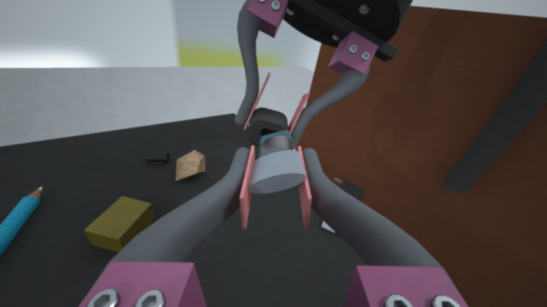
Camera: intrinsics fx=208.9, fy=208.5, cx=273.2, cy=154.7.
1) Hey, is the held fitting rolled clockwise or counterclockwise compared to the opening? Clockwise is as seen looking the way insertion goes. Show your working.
Across its tip, its midline runs from [269, 137] to [282, 133]
Matched to the opening, that would run from [269, 133] to [282, 137]
So it's rolled about 31° counterclockwise
Final answer: counterclockwise
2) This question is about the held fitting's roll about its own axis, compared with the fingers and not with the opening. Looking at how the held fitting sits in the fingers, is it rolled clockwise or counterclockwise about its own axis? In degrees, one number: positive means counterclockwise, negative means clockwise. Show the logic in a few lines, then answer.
Across its tip, its midline runs from [269, 137] to [282, 133]
Square in the fingers, that would run from [268, 135] to [282, 135]
So it's rolled about 16° counterclockwise
Final answer: 16
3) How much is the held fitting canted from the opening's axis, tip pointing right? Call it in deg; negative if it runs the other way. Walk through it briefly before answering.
Tip at [275, 135]
50 mm back along its center line: [276, 180]
If it were straight, that would be at [274, 192]
The difference has a component of 0.9 px right
At about 2.84 px/mm, that's 0.9 / 2.84 = 0.3 mm
Its rear end leans asin(0.3 / 50) = 0° that way
Final answer: 0
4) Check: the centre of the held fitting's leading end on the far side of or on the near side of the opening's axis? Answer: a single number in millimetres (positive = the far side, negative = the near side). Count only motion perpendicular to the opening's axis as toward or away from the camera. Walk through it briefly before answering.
Tip at [275, 135], opening at [270, 134]
Gap along the axis ≈ 1.6 mm
Pushed straight in, it lands at [275, 134]
Its miss has a component of 0.5 px to the near side
Scale that way ≈ 1.6 px/mm
Offset = 0.5 / 1.6 = 0.3 mm
Final answer: -0.3
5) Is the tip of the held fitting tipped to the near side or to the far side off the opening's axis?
far side
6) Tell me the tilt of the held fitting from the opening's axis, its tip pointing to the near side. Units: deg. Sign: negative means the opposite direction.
-6
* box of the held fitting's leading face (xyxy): [269, 131, 282, 138]
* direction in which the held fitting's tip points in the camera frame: [0.00, -0.40, 0.92]
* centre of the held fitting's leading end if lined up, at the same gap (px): [270, 135]
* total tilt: 6°
